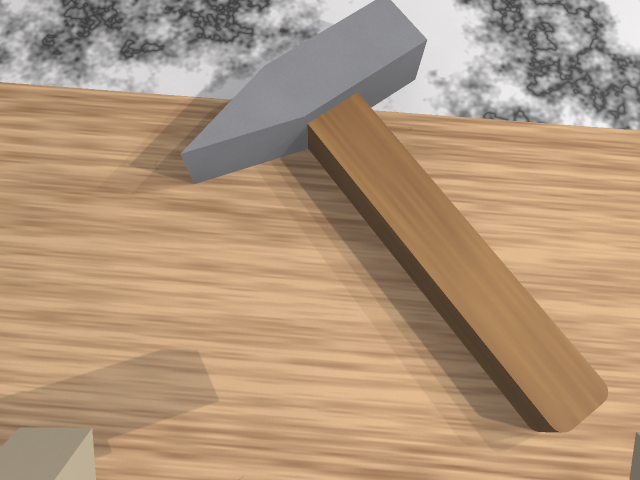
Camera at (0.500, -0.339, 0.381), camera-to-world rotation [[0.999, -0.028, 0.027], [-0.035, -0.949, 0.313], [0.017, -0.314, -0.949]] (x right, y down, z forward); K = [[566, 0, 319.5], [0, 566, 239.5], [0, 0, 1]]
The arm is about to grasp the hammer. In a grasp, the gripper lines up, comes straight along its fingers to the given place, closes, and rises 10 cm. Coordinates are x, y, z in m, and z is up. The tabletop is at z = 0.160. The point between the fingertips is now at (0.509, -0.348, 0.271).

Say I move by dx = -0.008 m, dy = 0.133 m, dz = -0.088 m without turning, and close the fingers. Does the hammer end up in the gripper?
No

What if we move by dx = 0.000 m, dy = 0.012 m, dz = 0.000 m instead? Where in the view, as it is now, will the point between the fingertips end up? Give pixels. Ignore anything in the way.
(360, 406)

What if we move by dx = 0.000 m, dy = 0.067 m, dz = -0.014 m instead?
(342, 169)
